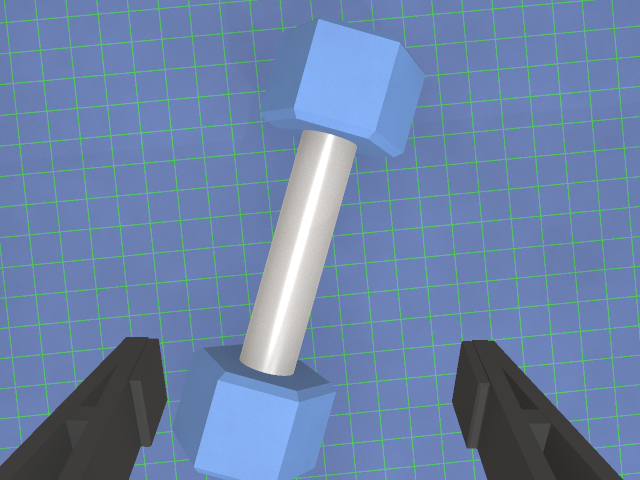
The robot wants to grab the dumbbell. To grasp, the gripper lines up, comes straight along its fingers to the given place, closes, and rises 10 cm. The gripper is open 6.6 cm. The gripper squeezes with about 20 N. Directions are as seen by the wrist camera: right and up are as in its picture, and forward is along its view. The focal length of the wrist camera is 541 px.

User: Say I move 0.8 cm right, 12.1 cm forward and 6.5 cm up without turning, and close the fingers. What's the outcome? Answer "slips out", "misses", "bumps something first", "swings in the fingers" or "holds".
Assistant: swings in the fingers

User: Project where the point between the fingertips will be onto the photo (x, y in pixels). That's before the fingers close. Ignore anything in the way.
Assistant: (332, 160)

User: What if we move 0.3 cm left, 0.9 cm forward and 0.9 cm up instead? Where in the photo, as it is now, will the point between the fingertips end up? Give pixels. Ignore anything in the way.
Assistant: (300, 325)

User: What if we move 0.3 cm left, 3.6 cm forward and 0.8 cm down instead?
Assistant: (303, 368)

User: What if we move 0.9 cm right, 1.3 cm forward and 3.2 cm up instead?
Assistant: (346, 228)

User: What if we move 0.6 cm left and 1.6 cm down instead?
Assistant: (283, 440)
